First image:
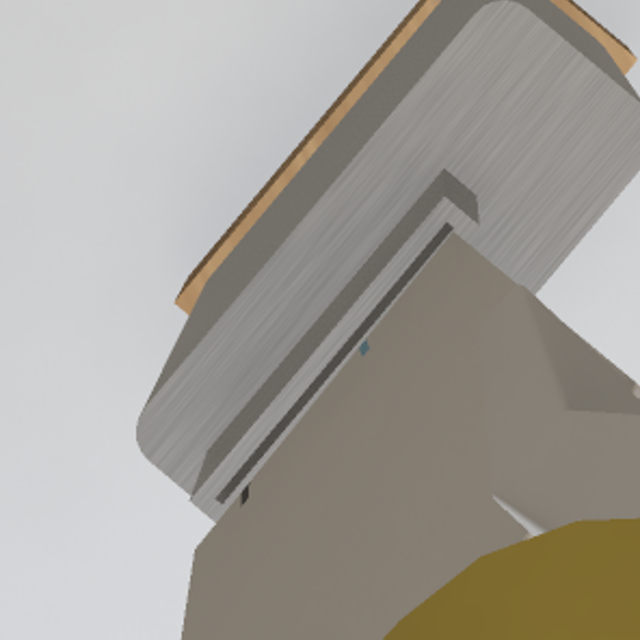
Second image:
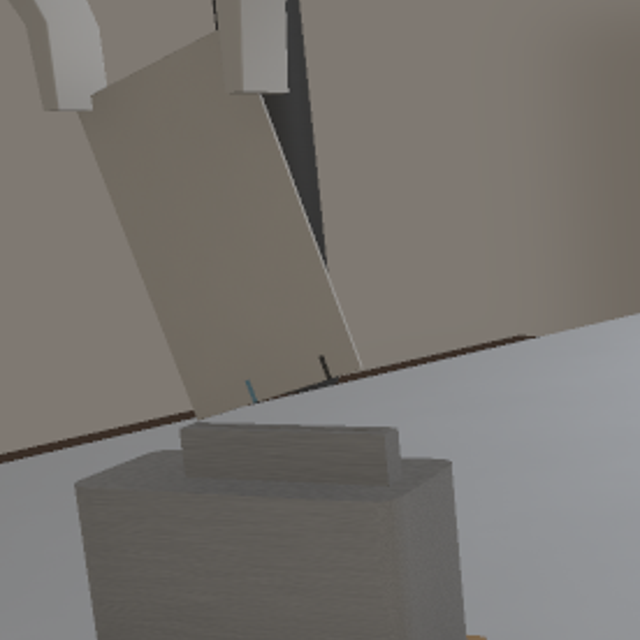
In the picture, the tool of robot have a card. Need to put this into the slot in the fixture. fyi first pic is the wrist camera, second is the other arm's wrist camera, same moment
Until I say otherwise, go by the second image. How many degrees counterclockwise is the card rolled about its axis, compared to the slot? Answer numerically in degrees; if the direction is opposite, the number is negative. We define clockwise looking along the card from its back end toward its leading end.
-3

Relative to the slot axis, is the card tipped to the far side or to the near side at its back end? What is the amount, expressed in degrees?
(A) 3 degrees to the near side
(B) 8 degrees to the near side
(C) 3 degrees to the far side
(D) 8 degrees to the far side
D

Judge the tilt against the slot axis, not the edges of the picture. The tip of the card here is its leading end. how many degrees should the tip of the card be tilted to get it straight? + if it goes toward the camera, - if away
-8°

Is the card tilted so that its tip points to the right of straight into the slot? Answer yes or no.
yes

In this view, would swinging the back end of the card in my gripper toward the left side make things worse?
Yes
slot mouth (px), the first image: [334, 363]
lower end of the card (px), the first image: [332, 384]
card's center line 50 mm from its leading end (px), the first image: [360, 518]
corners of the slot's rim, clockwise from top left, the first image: [442, 226], [450, 232], [225, 500], [218, 494]
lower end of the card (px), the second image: [277, 395]
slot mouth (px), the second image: [285, 428]
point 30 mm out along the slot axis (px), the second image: [272, 310]
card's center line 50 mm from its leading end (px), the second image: [204, 205]
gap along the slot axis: 8 mm
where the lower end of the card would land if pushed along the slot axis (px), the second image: [281, 428]
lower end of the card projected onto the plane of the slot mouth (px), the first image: [337, 356]
